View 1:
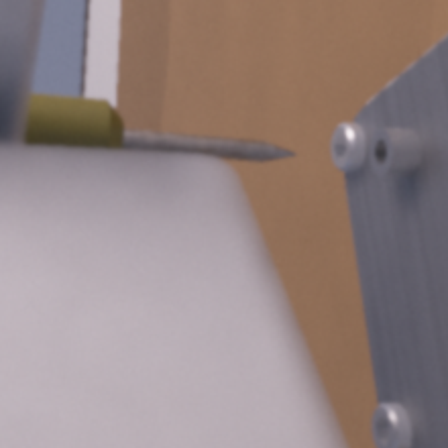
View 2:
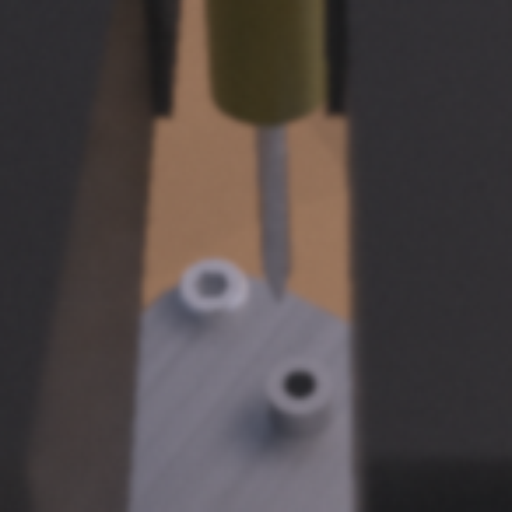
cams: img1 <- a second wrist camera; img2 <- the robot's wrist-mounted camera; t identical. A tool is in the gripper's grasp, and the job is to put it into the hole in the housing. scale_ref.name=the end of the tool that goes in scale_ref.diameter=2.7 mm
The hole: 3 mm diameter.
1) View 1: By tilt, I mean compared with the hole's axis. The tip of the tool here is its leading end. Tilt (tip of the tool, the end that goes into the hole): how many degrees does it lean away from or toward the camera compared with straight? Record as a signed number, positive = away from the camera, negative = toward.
-5°
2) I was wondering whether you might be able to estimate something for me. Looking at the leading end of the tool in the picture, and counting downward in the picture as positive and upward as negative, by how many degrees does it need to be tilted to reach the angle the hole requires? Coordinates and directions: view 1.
-3°
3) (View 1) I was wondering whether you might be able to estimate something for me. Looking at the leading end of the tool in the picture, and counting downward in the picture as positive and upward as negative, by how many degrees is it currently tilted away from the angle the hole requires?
+3°
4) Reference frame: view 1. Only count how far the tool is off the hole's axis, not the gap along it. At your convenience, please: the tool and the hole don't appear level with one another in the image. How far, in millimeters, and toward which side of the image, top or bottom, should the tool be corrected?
Toward the top, 1 mm
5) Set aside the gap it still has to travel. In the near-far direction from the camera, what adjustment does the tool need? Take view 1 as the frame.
Move it nearer the camera.
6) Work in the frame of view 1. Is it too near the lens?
No
